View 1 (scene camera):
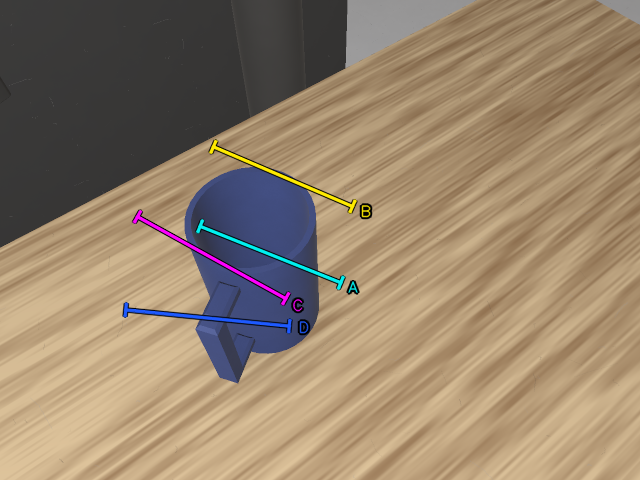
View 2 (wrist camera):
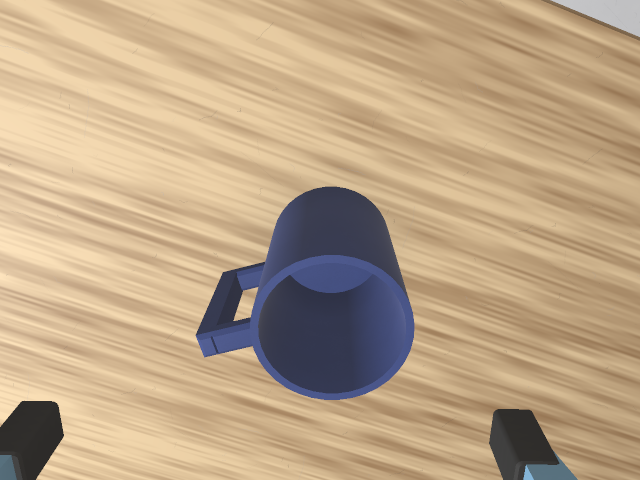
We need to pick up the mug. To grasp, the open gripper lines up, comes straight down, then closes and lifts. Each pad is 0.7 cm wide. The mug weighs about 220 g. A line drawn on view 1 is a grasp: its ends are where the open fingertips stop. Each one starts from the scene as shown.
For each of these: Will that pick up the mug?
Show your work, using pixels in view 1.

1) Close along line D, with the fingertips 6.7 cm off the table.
Open fingertips: [125, 309] and [289, 326]
Way in: clear.
The fingers overlap it by 2.6 cm from their tips.
Width at the pads: 1.4 cm
Once gripped, the pads press on it head-on.
Weight: about 220 g
Center of mass: [257, 281], 3.7 cm horizontally from the middle of where it's gripped
The pads can hold that.
Answer: Yes.

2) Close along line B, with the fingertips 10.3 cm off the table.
Open fingertips: [213, 146] and [352, 206]
Way in: clear.
The fingers overlap it by 0.2 cm from their tips.
They meet a corner or a slope.
That's too steep for friction to hold.
Answer: No.

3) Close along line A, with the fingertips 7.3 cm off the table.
Open fingertips: [200, 226] and [340, 282]
Way in: clear.
The fingers overlap it by 3.1 cm from their tips.
Width at the pads: 6.9 cm
Once gripped, the pads press on it head-on.
Weight: about 220 g
Center of mass: [257, 281], 0.6 cm horizontally from the middle of where it's gripped
The pads can hold that.
Answer: Yes.
